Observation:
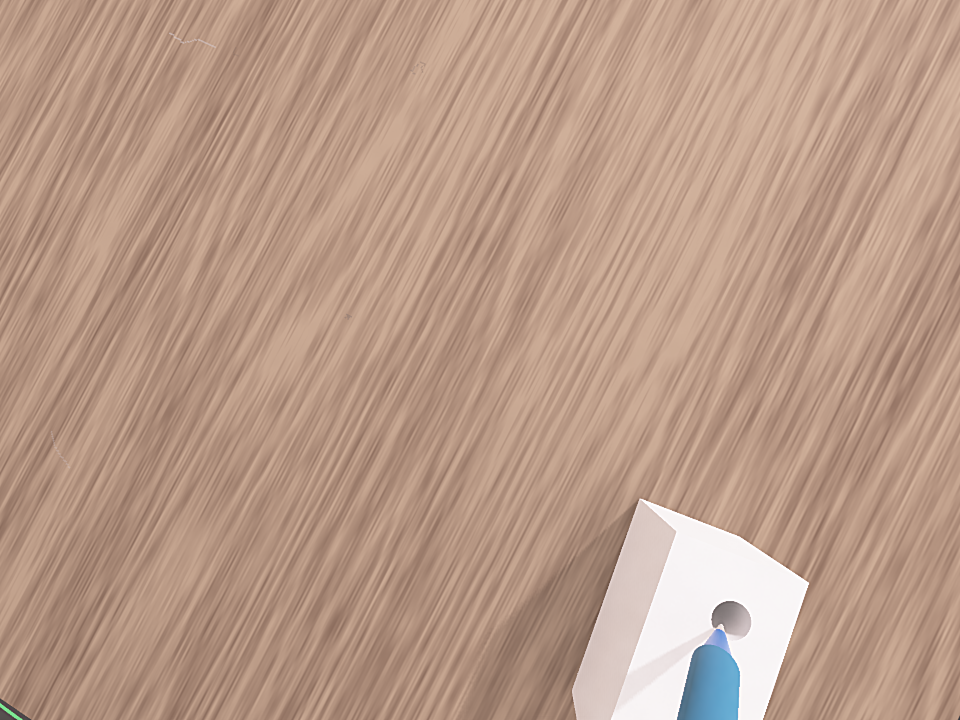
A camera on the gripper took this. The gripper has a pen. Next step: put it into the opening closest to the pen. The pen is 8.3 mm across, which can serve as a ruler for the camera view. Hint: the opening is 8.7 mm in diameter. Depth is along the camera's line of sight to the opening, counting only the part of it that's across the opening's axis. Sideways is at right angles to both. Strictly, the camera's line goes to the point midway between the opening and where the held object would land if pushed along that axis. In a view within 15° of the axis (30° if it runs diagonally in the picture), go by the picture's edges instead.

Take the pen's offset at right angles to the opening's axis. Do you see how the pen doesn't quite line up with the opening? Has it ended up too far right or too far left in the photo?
It's ended up too far left.
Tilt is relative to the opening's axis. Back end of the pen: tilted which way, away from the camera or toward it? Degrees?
Toward the camera, 19°
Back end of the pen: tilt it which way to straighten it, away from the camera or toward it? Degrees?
Away from the camera, 19°
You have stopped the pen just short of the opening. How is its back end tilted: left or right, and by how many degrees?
Left, 19°
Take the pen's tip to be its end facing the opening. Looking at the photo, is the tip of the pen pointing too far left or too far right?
It's pointing too far right.
